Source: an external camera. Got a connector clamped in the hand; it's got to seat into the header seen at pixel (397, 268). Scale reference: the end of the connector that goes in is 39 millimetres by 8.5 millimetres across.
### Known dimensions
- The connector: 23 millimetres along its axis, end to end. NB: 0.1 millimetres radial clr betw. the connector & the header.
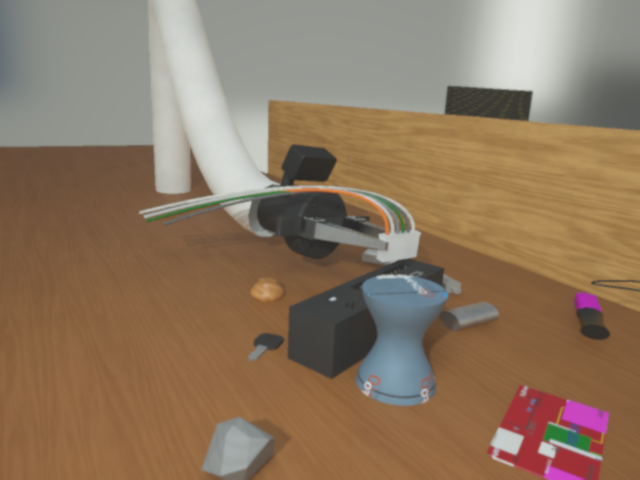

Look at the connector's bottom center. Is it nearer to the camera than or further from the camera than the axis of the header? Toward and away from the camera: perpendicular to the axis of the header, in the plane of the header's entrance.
Further
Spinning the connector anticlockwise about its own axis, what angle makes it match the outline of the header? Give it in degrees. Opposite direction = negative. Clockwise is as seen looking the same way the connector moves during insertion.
+19
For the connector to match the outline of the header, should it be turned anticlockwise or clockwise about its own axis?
Anticlockwise
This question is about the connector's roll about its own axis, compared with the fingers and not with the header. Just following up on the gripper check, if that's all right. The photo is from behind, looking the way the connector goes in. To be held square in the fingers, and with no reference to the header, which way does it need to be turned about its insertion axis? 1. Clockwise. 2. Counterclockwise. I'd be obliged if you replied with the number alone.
2
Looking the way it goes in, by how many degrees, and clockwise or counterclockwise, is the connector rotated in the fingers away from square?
It's rotated 12° clockwise away from square.
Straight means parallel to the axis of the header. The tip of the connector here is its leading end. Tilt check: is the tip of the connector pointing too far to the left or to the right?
left
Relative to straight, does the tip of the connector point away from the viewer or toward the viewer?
away
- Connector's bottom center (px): (396, 258)
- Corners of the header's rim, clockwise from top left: (381, 272), (404, 262), (412, 265), (389, 275)
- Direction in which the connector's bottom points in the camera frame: [-0.09, 0.94, 0.33]
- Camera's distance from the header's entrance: 45.4 cm
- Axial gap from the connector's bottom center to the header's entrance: 7 mm
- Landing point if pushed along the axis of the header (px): (395, 265)
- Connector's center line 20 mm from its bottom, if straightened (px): (398, 236)
